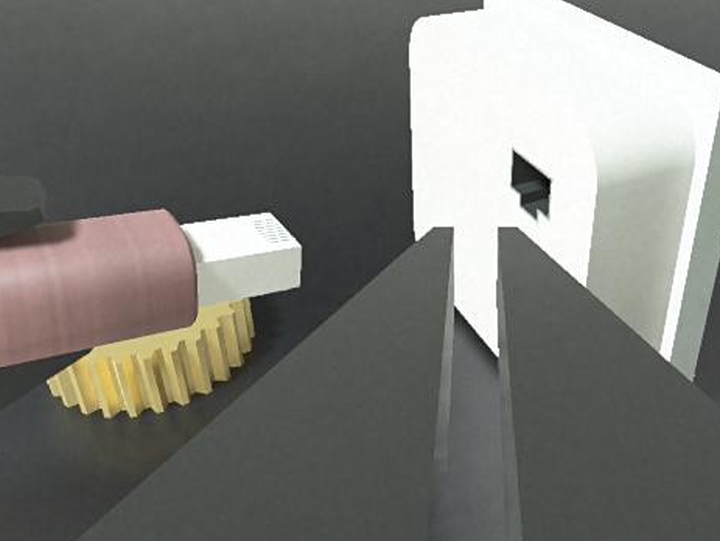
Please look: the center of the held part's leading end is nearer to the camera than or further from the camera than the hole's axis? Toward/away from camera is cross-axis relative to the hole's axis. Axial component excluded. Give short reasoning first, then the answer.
Tip at [285, 248], hole at [530, 183]
Gap along the axis ≈ 42.0 mm
Pushed straight in, it lands at [527, 188]
Its miss has a component of 4.0 px further from the camera
Scale that way ≈ 2.83 px/mm
Offset = 4.0 / 2.83 = 1.4 mm
Answer: further

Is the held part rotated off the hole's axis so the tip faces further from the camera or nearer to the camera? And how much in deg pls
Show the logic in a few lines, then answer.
If it were straight, the held part would be seen about 79° from end-on
It's seen about 70° from end-on
Its tail end leans 79 - 70 = 9° nearer to the camera, so its tip points further from the camera
Answer: further, 9°

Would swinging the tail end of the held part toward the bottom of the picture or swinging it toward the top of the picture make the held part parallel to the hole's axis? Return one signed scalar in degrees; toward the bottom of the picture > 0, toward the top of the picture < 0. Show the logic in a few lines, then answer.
Tip at [285, 248]
30 mm back along its center line: [57, 287]
If it were straight, that would be at [60, 304]
The difference has a component of 17.2 px toward the top of the picture
At about 7.77 px/mm, that's 17.2 / 7.77 = 2.2 mm
Its tail end leans asin(2.2 / 30) = 4° that way, so its tip points toward the bottom of the picture
Answer: 4

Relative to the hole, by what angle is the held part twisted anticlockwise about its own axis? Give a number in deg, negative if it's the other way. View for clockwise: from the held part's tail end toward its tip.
3
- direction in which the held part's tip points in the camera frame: [0.81, -0.14, 0.57]
